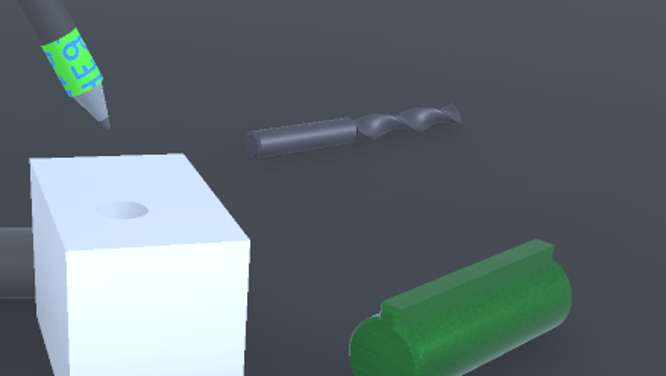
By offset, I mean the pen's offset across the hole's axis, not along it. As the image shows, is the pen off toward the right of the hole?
No
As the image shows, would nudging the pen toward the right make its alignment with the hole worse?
No
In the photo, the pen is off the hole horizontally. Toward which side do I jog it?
The right side
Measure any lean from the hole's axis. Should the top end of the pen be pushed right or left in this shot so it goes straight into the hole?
Right.
